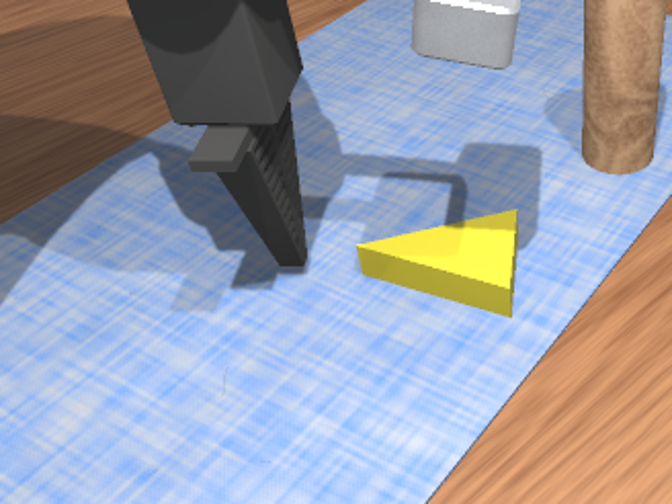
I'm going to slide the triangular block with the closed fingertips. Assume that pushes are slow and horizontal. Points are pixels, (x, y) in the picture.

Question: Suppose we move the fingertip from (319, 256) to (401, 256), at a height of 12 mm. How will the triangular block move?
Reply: It slides along with almost no turn.
